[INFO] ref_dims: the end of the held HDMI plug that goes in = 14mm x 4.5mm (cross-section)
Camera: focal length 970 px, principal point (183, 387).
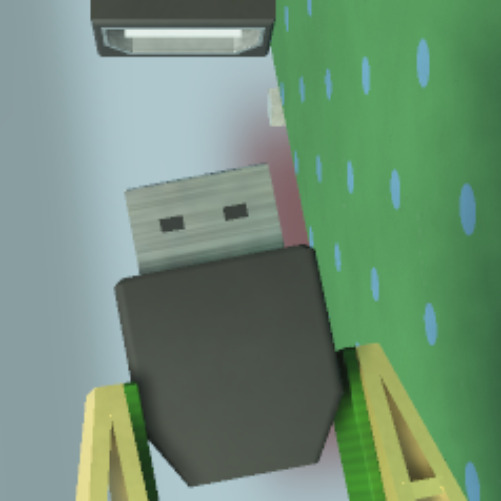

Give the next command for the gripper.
Tilt the held HDMI plug's tail end 10.6 degrees left, pivoting on its tip. Shift the held HDMI plug 1.2 mm left and 2.7 mm closer to the camera. Then slide it straight in.
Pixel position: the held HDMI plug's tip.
(195, 182)
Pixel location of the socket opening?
(183, 41)
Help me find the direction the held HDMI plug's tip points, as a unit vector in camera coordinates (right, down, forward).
[-0.18, -0.98, 0.09]
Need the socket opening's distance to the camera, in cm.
9.9 cm
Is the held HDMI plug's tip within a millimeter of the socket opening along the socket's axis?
no
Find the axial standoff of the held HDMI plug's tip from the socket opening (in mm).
13.1 mm
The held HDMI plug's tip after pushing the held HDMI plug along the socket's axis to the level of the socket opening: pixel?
(195, 53)
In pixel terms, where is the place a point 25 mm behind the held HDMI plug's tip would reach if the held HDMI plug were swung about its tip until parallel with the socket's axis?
(196, 437)
